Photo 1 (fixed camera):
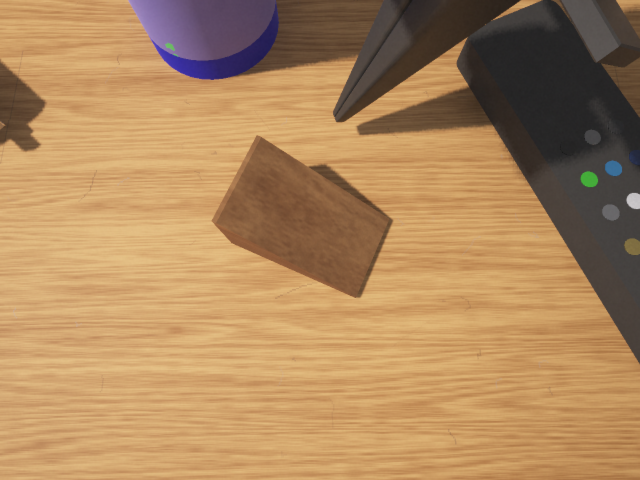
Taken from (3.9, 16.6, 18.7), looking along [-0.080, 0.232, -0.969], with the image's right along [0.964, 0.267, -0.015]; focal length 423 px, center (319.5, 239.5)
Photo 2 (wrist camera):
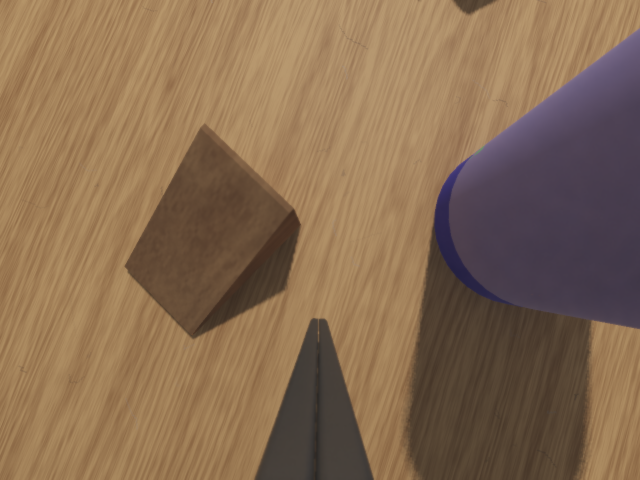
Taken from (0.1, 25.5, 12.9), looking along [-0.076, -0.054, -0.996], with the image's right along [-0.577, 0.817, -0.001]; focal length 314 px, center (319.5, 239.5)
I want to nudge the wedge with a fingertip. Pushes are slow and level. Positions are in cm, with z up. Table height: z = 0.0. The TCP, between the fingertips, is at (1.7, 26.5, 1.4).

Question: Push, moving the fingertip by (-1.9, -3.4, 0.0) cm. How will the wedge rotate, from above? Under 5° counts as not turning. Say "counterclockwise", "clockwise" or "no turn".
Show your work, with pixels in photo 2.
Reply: The push goes from (318, 322) to (271, 226).
In photo 2, it goes mostly up.
The center of mass is at (221, 226).
The push's line passes right of the center of mass.
Pushing up, right of the center of mass, turns it counterclockwise.
Answer: counterclockwise

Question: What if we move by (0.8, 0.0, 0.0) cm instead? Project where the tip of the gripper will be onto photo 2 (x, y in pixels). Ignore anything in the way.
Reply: (306, 340)

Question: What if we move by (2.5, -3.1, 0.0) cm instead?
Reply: (206, 329)

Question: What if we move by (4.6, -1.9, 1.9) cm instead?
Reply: (175, 425)
